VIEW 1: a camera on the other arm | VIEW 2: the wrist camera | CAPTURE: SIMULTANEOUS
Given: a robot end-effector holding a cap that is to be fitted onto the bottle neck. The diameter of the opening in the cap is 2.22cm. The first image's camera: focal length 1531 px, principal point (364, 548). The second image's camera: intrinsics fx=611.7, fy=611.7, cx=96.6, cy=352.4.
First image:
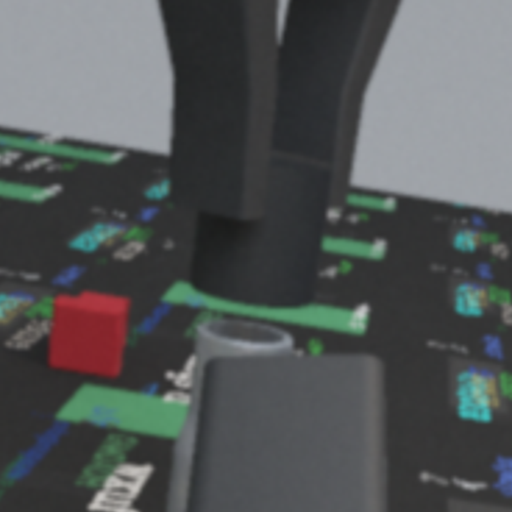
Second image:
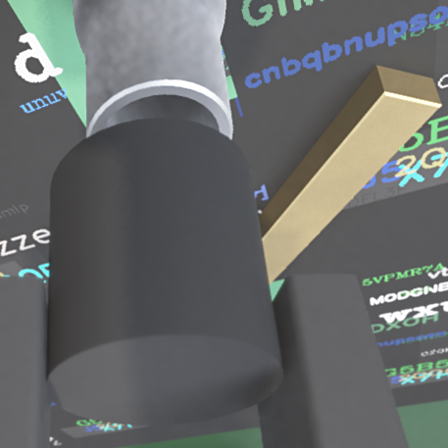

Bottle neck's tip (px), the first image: (245, 332)
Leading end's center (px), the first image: (251, 292)
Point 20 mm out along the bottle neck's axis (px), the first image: (258, 239)
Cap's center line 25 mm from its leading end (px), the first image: (267, 174)
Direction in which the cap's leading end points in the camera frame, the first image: [-0.16, 0.92, 0.35]
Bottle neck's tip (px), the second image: (159, 142)
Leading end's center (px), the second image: (149, 193)
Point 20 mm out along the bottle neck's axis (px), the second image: (168, 262)
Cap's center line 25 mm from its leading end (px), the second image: (161, 361)
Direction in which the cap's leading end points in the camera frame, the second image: [-0.02, -0.90, 0.43]
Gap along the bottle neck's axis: 8.3 mm
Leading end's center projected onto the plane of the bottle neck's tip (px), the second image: (146, 147)
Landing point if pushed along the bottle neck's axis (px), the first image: (246, 330)
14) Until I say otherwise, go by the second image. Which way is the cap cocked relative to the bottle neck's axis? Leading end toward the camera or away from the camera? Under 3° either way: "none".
none
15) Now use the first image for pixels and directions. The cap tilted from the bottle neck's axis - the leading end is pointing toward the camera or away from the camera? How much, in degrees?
0°
